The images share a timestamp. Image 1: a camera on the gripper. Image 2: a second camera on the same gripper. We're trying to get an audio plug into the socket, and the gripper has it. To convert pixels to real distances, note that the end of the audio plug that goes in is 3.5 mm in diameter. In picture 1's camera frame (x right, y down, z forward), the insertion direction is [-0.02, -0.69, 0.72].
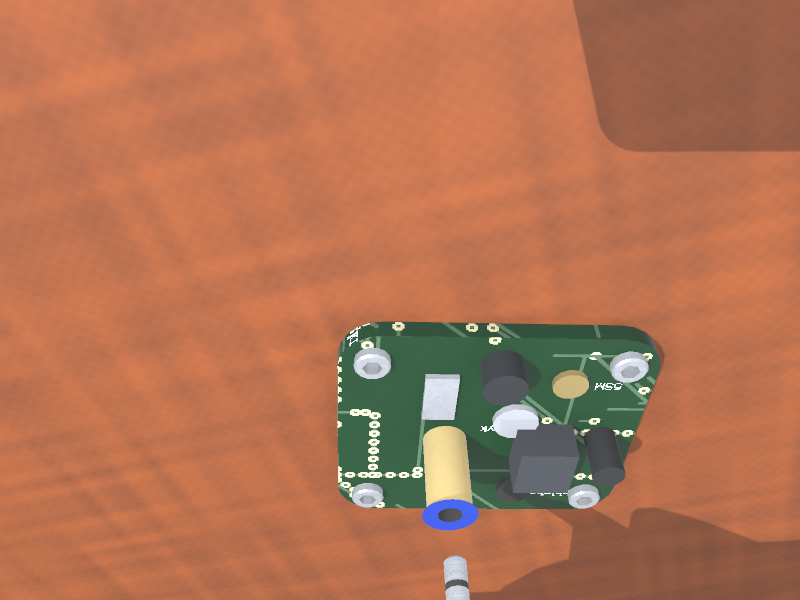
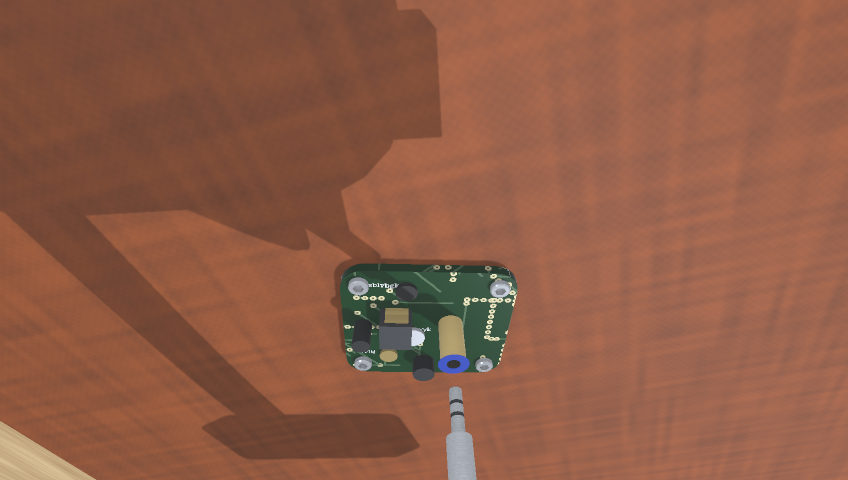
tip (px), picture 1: [454, 559]
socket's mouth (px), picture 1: [450, 515]
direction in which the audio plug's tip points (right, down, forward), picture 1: [-0.02, -0.69, 0.72]
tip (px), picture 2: [455, 388]
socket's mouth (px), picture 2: [453, 364]
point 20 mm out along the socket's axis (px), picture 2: [459, 430]
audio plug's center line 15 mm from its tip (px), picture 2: [459, 441]
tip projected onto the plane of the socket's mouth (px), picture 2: [453, 364]
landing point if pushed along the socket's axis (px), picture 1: [451, 514]

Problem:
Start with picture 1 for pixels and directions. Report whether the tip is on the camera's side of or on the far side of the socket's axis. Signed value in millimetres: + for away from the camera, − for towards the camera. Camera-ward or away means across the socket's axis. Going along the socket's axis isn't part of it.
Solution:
-0.2

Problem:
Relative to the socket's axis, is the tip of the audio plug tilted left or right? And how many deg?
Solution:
0.0°

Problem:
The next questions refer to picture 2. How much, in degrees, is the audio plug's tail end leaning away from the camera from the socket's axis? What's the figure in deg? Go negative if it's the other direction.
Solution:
-0.3
